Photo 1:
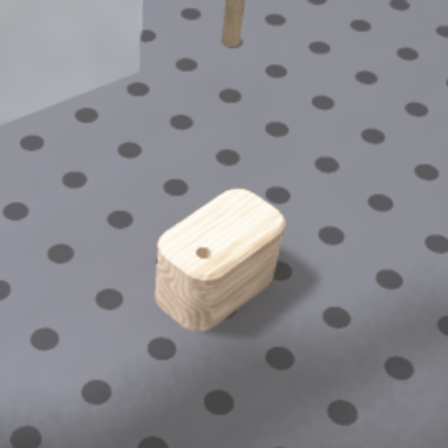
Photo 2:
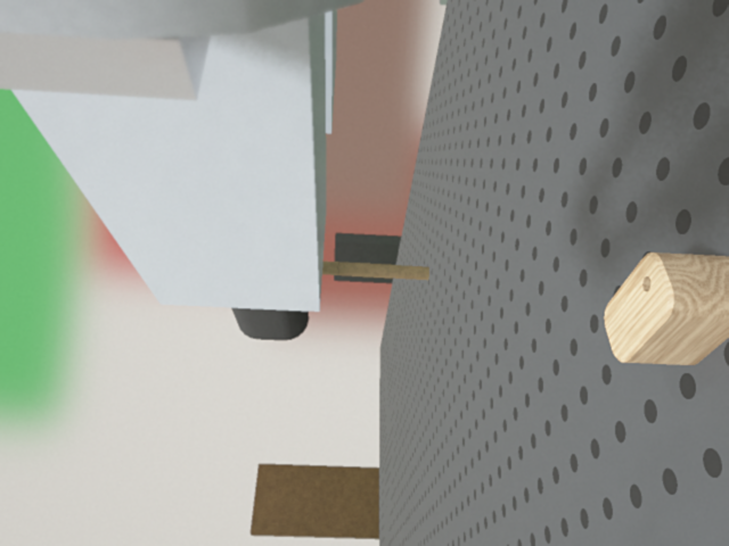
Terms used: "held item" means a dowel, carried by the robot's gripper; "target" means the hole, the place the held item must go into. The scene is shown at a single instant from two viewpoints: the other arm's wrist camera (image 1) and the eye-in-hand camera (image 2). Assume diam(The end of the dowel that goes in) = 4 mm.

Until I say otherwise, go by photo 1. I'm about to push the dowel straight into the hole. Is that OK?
Yes. It's lined up and straight, so push it straight in.
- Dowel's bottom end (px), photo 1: [230, 41]
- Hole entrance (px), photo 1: [203, 252]
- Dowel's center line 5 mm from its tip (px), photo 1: [233, 20]
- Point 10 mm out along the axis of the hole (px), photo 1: [207, 227]
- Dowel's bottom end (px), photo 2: [428, 273]
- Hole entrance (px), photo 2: [646, 283]
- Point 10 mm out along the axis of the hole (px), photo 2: [614, 282]
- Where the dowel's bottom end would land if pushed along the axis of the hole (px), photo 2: [646, 283]
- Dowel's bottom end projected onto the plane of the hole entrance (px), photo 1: [204, 252]
